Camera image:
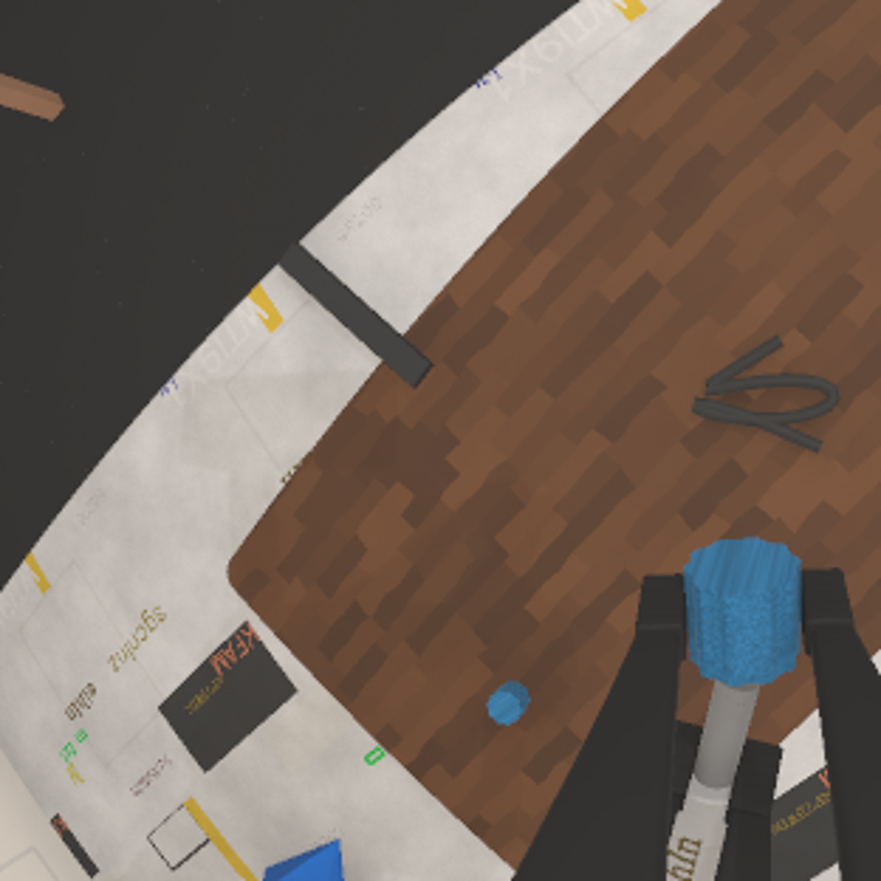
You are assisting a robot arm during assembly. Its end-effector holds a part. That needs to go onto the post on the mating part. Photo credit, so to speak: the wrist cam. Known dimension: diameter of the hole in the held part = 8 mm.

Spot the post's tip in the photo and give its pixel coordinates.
(739, 677)
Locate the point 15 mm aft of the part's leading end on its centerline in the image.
(742, 577)
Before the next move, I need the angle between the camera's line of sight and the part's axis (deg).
55°
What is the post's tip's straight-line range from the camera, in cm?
16.1 cm
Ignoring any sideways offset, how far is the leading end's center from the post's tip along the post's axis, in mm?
5.2 mm
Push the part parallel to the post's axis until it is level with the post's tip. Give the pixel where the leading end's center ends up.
(739, 677)
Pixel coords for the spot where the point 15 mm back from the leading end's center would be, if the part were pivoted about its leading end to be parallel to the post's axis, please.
(764, 578)
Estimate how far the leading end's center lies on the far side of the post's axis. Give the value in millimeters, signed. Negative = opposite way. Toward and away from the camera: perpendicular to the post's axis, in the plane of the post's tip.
0.0
